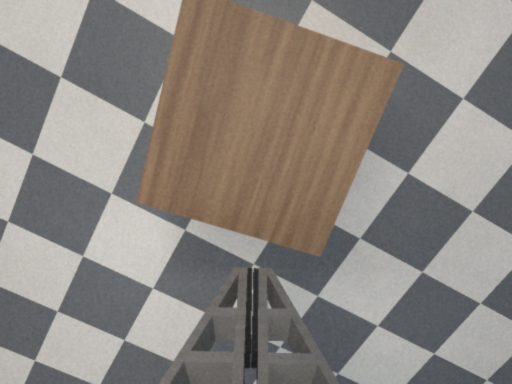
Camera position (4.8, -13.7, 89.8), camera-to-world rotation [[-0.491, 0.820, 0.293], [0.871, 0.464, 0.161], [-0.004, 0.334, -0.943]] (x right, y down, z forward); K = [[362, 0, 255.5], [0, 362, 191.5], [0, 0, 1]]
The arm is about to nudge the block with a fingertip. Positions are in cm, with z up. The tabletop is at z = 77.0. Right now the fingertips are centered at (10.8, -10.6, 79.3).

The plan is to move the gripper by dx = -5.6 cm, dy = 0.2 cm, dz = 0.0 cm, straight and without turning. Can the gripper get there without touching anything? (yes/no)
no
